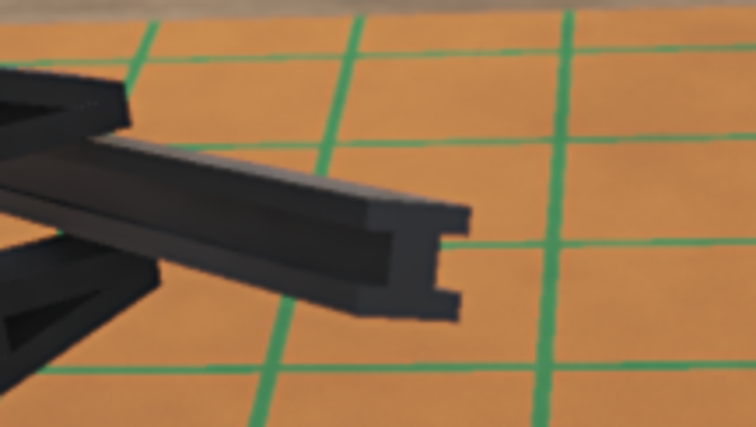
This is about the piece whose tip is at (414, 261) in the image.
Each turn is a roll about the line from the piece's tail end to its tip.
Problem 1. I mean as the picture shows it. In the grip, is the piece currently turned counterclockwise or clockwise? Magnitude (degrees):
Clockwise, 17.8 degrees

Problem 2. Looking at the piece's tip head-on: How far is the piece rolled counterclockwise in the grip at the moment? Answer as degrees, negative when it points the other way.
-17.8

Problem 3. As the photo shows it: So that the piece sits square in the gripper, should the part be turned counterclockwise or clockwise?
Counterclockwise

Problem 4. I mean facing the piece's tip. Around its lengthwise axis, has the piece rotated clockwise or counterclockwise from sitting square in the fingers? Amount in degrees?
Clockwise, 17.8 degrees
